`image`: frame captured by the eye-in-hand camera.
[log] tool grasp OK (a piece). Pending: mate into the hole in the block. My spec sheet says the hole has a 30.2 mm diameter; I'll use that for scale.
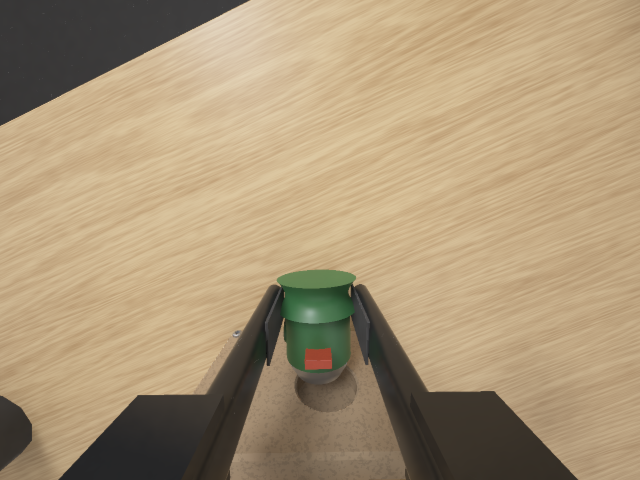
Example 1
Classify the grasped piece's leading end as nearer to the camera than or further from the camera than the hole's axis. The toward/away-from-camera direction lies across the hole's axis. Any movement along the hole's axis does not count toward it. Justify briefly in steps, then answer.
Tip at [319, 368], hole at [326, 382]
Gap along the axis ≈ 2.4 mm
Pushed straight in, it lands at [319, 372]
Its miss has a component of 9.5 px further from the camera
Scale that way ≈ 1.52 px/mm
Offset = 9.5 / 1.52 = 6.2 mm
So: Further

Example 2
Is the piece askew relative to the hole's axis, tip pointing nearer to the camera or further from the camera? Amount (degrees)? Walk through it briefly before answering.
If it were straight, the piece would be seen about 50° from end-on
It's seen about 56° from end-on
Its tail end leans 56 - 50 = 6° further from the camera, so its tip points nearer to the camera
So: Nearer, 6°

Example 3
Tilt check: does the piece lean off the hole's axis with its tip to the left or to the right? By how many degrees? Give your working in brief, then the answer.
Tip at [319, 368]
30 mm back along its center line: [317, 312]
If it were straight, that would be at [319, 315]
The difference has a component of 1.8 px to the left
At about 1.95 px/mm, that's 1.8 / 1.95 = 0.9 mm
Its tail end leans asin(0.9 / 30) = 2° that way, so its tip points to the right
So: Right, 2°

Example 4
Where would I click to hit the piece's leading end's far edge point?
[319, 355]

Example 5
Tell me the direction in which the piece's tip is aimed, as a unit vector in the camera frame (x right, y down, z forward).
[0.03, 1.00, 0.06]

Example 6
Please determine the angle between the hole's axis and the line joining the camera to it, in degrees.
48°
